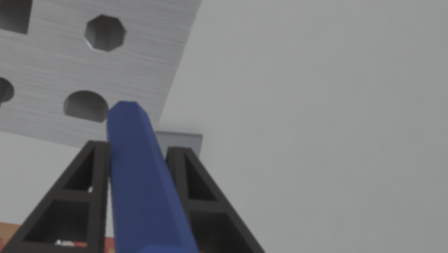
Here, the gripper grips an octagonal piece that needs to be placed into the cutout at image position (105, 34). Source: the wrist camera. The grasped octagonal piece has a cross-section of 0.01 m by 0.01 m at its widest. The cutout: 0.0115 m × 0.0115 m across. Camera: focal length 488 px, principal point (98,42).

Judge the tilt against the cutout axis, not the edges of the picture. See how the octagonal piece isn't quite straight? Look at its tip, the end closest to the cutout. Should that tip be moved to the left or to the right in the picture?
Right
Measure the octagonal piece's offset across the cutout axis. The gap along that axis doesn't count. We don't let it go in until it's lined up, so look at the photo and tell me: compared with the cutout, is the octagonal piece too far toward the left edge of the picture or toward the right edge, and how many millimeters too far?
Toward the right edge, 7.7 mm
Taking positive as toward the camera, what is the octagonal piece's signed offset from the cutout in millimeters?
-8.7 mm
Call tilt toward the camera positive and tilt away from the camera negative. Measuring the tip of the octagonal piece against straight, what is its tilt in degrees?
-21.5°
